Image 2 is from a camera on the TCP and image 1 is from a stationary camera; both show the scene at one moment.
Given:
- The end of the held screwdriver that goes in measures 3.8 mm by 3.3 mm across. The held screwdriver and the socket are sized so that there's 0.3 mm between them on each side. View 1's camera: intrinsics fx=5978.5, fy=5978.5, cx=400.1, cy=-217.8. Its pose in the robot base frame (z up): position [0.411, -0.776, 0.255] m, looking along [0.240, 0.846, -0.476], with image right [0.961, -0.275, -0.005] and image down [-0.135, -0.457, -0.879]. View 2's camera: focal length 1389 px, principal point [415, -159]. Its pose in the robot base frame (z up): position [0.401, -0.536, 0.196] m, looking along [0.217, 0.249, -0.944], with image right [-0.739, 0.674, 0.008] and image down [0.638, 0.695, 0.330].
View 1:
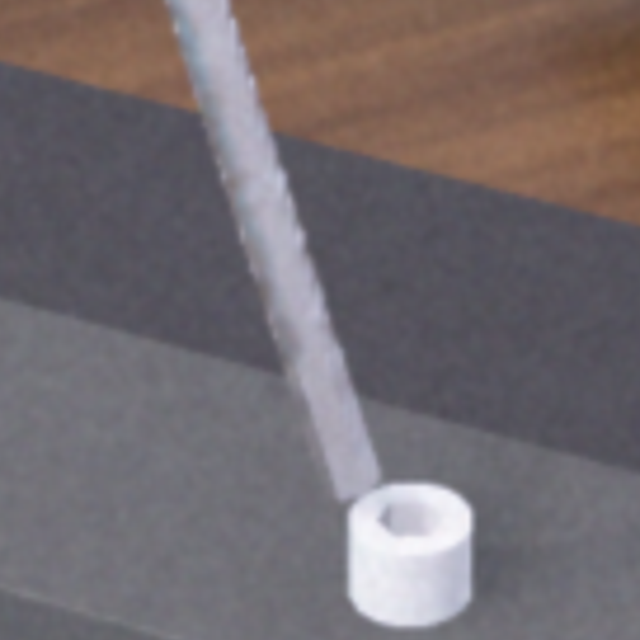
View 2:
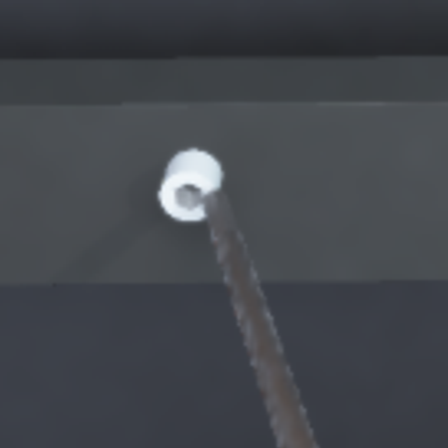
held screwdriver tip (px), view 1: [353, 488]
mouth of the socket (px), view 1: [410, 519]
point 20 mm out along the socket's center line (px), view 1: [409, 254]
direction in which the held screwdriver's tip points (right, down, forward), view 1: [0.28, 0.91, 0.32]
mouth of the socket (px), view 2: [188, 196]
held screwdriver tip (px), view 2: [213, 199]
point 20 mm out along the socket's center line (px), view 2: [164, 289]
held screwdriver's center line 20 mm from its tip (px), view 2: [244, 289]
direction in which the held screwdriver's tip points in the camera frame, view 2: [-0.32, -0.32, 0.89]
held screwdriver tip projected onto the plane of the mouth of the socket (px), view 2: [215, 192]
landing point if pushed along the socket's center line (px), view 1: [353, 509]
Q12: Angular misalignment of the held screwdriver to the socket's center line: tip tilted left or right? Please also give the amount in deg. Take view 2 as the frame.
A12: 18 degrees left
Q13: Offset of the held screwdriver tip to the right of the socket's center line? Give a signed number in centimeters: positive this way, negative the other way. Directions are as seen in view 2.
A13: 0.34
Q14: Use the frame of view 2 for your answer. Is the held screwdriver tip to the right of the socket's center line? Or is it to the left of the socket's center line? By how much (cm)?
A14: 0.34 cm right
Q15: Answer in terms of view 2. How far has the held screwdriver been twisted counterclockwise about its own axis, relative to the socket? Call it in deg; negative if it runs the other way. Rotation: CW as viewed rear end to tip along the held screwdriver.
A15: 1
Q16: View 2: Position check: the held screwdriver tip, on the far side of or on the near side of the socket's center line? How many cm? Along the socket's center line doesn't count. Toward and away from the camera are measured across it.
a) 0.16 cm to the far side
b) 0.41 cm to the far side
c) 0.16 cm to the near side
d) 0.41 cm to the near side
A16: c
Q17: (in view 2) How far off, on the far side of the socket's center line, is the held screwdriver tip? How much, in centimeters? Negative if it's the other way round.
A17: -0.16
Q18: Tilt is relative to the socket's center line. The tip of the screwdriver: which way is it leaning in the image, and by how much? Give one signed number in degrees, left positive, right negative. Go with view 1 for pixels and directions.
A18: -16°
